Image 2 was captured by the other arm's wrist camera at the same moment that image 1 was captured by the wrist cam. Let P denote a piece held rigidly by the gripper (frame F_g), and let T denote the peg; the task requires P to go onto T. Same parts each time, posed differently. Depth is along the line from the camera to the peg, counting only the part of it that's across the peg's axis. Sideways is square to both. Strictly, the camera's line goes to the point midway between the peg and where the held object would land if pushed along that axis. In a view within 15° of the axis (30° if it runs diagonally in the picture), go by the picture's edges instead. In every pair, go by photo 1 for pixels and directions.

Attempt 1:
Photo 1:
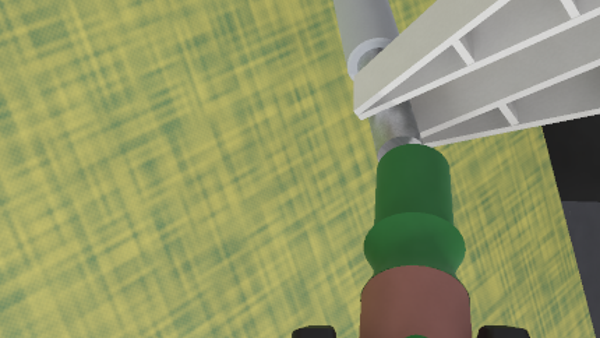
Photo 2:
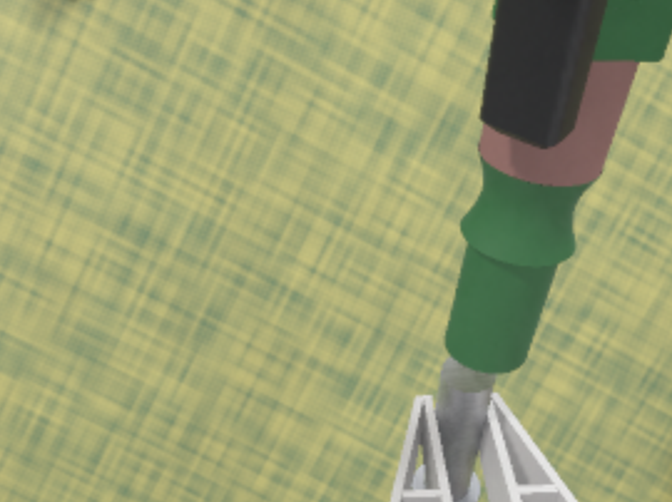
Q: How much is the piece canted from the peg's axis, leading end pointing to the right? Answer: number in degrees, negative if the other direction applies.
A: 9
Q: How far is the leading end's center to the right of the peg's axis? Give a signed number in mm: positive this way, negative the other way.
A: 1.5
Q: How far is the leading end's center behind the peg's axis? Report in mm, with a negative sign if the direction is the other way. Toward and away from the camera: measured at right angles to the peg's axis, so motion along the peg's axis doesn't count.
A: -2.2

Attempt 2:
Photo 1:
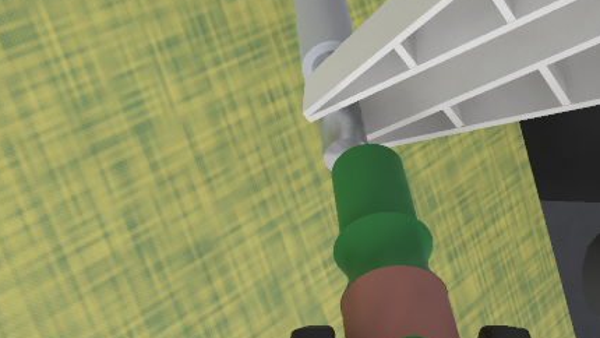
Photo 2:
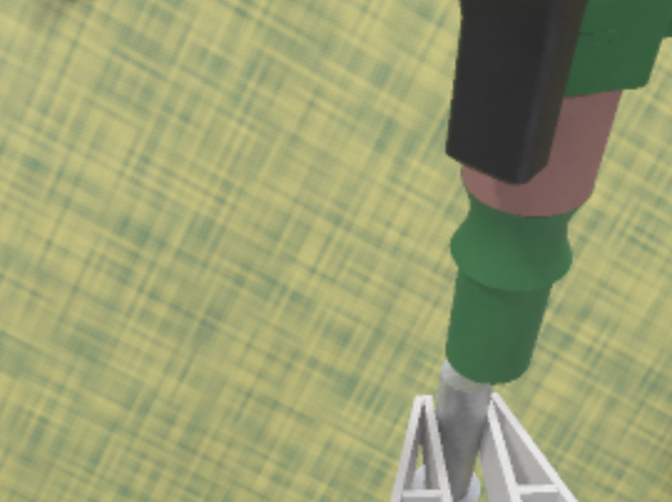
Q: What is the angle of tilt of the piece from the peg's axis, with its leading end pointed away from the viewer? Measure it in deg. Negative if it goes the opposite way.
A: 0
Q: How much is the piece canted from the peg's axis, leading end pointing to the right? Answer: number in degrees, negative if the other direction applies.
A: 0
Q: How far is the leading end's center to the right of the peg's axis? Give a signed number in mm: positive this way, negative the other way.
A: 3.7
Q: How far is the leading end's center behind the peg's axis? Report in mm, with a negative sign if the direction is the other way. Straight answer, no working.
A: -3.3

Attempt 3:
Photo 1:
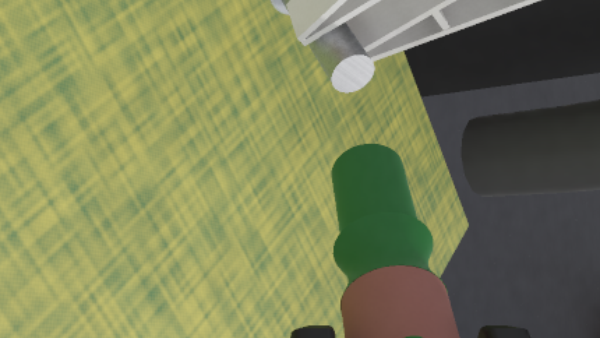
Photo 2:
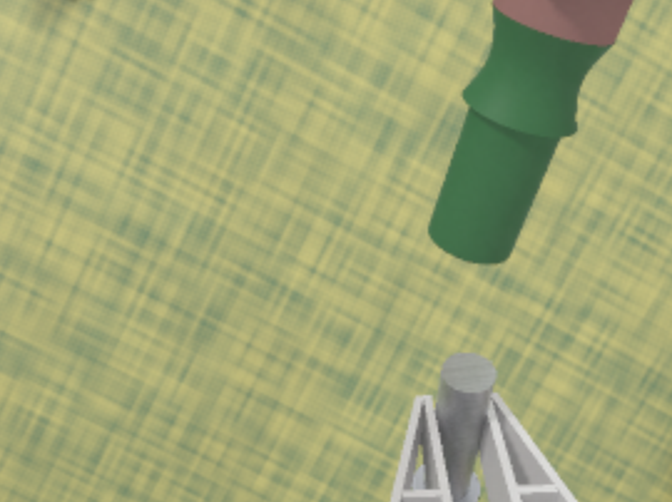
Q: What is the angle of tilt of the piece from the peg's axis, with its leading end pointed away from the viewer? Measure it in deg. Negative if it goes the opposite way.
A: 12
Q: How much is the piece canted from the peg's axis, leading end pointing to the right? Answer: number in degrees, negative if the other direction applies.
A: 11
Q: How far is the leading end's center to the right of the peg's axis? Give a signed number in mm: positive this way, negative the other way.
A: -8.6
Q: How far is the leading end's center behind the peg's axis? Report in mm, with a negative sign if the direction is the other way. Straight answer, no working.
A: 3.5

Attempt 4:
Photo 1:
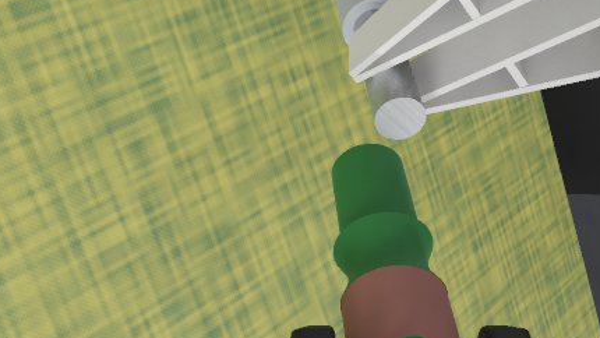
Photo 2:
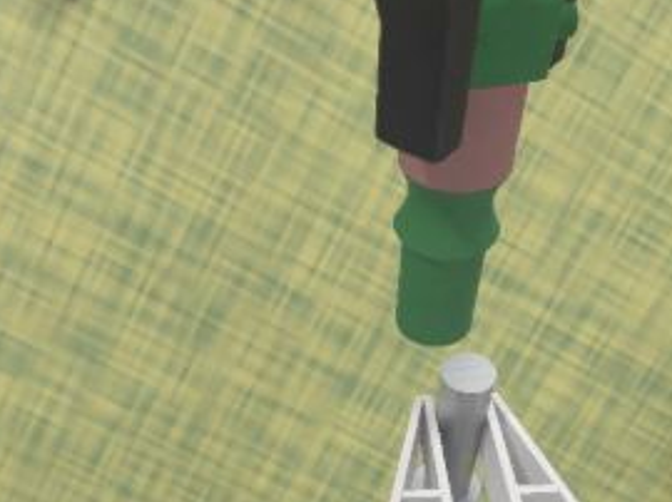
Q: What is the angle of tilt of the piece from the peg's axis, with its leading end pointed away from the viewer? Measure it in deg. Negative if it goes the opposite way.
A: 0
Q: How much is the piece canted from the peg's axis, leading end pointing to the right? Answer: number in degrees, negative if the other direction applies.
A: 0
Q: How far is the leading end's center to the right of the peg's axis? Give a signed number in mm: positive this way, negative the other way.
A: -9.3
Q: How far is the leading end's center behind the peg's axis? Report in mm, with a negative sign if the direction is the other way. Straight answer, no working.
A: 10.0

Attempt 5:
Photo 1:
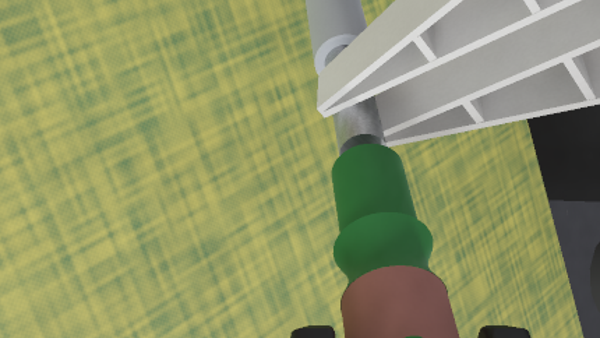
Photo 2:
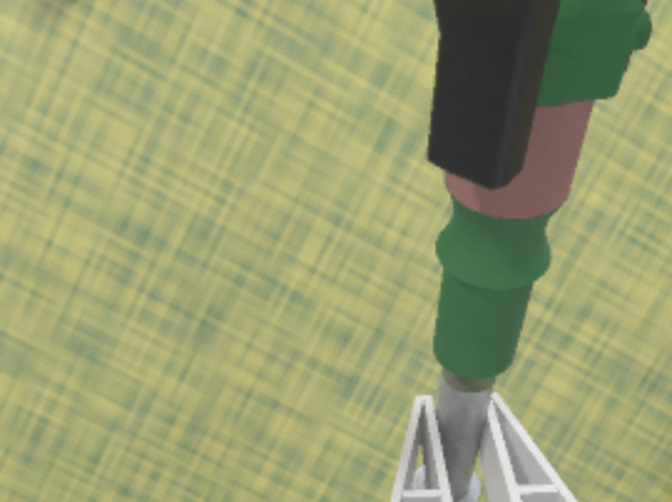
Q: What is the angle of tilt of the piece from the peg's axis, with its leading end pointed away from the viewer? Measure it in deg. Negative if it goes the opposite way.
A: 0
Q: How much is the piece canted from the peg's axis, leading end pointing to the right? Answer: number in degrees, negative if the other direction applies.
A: 0
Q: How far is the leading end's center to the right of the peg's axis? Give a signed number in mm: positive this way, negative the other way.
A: 0.0
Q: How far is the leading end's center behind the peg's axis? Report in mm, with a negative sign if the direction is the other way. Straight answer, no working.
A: 0.0
